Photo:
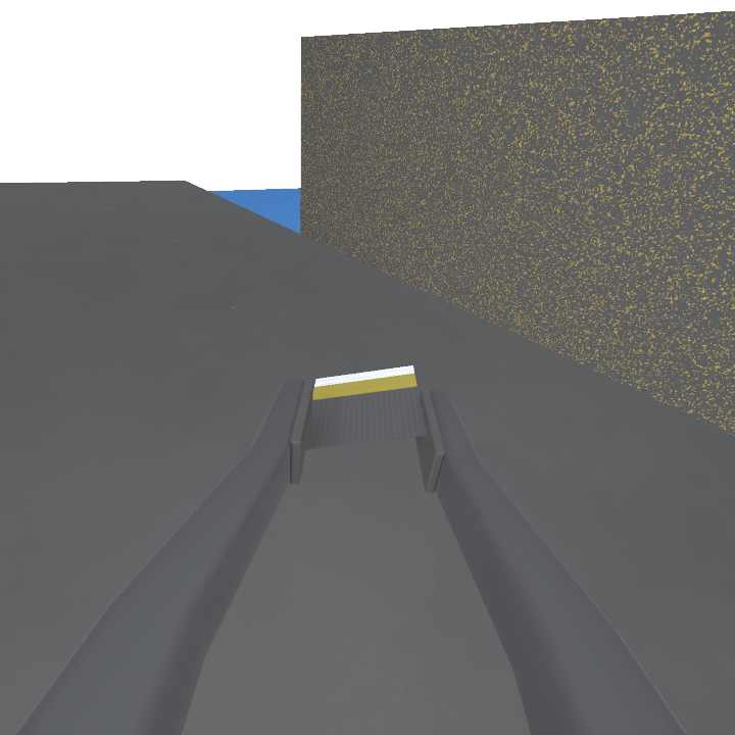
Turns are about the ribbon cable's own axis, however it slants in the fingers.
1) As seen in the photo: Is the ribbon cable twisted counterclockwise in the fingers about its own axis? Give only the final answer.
Yes

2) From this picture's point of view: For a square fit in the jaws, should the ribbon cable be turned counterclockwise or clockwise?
Clockwise

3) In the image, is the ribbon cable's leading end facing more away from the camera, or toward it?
Away
